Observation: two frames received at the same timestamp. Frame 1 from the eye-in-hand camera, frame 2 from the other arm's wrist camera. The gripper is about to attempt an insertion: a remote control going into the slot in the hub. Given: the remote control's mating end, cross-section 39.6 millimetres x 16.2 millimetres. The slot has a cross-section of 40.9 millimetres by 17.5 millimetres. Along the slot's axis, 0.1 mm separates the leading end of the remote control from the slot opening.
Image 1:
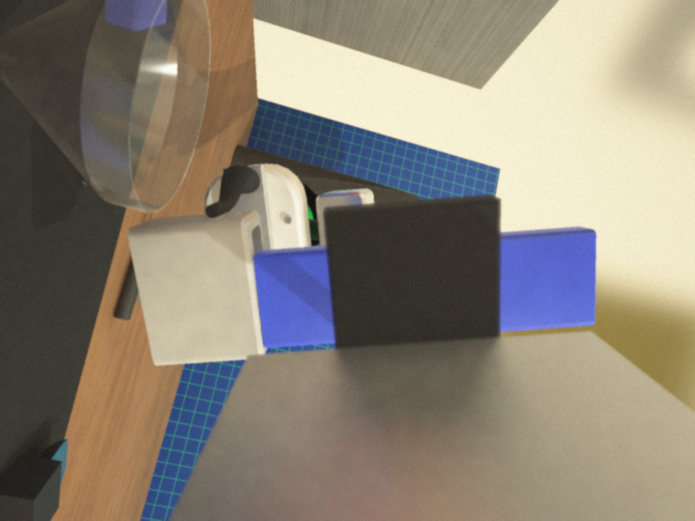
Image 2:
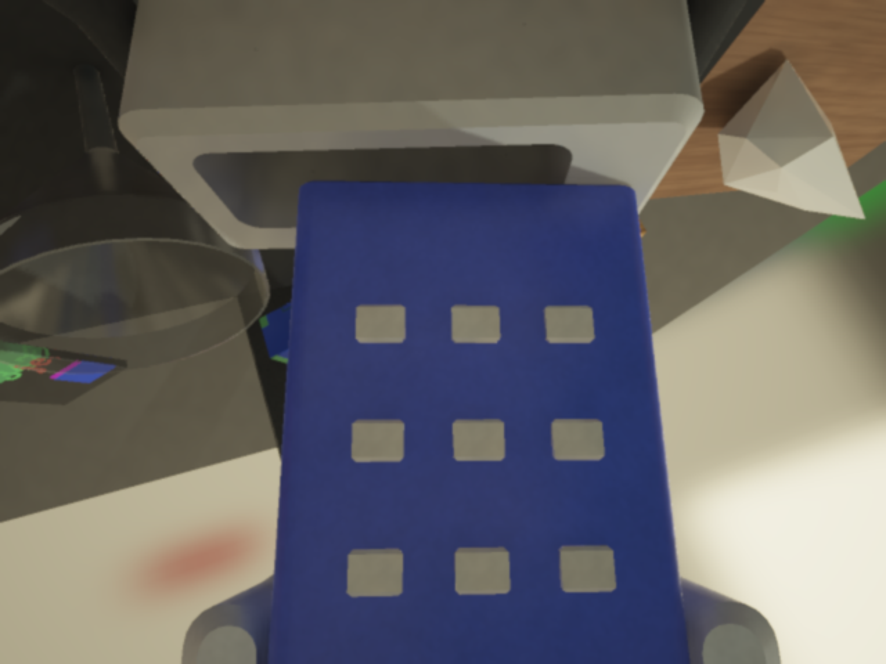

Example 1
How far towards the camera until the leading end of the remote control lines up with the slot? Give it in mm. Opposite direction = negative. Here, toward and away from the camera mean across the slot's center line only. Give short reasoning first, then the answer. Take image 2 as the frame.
Image 2: leading end at [465, 214], slot at [388, 191]
Image 1: leading end at [262, 298], slot at [261, 273]
Let g be the gap along the axis, d the offset away from image 2's camera, and s the offset to the right in image 2
s ≈ 9.4 mm
In image 2 it looks 2.4 mm out along the axis: 0.87 g + 0.49 d - 0.04 s = 2.4
In image 1 it looks -0.5 mm out along the axis: 0.98 g - 0.21 d + 0.04 s = -0.5
Solving: g = 0.2 mm, d = 5.3 mm
=> +5.3
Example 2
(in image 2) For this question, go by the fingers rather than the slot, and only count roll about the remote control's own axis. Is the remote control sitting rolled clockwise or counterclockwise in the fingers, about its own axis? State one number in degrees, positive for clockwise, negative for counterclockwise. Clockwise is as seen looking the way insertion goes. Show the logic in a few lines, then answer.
Across its leading end, its midline runs from [308, 212] to [617, 216]
Square in the fingers, that would run from [311, 218] to [621, 210]
So it's rolled about 4° clockwise
=> +4
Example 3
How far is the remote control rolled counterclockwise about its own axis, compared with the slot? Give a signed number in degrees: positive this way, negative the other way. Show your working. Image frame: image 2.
Across its leading end, its midline runs from [308, 212] to [617, 216]
Matched to the slot, that would run from [311, 218] to [621, 210]
So it's rolled about 4° clockwise
=> -4
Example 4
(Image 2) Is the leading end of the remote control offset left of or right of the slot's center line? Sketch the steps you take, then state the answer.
Leading end at [465, 214], slot at [388, 191]
Gap along the axis ≈ 0.1 mm
Pushed straight in, it lands at [465, 213]
Its miss has a component of 76.3 px right
Scale that way ≈ 8.14 px/mm
Offset = 76.3 / 8.14 = 9.4 mm
=> Right
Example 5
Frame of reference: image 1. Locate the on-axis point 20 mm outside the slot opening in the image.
[307, 270]
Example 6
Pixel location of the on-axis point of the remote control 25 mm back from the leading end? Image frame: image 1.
[321, 294]
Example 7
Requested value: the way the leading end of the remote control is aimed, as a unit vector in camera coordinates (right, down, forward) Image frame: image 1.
[-1.00, 0.07, 0.02]
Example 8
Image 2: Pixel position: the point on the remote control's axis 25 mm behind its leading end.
[469, 410]
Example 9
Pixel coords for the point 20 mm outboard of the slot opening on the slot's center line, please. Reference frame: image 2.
[385, 357]
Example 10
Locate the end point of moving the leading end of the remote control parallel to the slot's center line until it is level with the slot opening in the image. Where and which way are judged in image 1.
[261, 298]
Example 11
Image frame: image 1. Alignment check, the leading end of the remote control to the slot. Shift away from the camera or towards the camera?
Away
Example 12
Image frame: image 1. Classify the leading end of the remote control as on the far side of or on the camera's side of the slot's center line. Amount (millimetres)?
3.0 mm to the camera's side
